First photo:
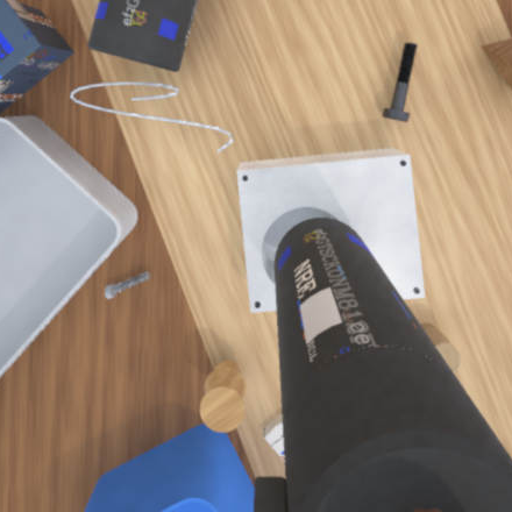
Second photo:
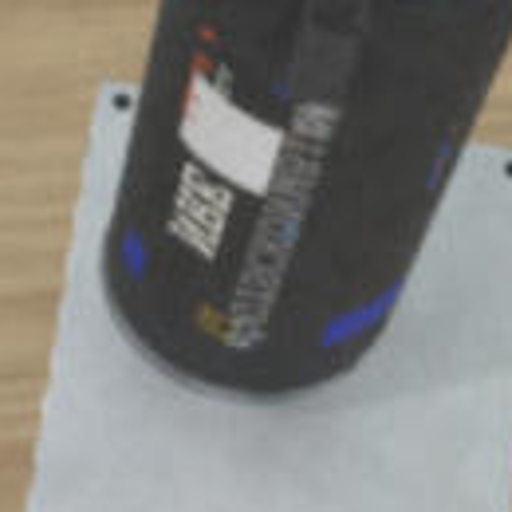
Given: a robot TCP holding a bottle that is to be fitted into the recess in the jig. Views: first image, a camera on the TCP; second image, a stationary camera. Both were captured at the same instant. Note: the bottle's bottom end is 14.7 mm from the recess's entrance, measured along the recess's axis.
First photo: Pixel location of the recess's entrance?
[307, 253]

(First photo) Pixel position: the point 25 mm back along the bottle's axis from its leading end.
[329, 286]

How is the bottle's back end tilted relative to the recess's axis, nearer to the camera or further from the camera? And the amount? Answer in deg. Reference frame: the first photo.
0°

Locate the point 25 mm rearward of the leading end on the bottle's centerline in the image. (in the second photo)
[270, 206]

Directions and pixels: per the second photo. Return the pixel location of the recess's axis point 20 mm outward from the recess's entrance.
[260, 225]

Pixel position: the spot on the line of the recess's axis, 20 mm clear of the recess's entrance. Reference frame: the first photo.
[311, 268]

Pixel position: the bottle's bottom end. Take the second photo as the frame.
[250, 267]

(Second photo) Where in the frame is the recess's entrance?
[245, 272]

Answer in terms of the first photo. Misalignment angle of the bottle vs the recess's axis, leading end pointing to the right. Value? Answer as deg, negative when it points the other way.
0

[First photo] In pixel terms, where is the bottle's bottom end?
[321, 263]

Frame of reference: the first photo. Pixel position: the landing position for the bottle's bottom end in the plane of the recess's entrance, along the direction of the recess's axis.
[317, 252]

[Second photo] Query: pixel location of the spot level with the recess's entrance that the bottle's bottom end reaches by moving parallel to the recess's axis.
[239, 301]
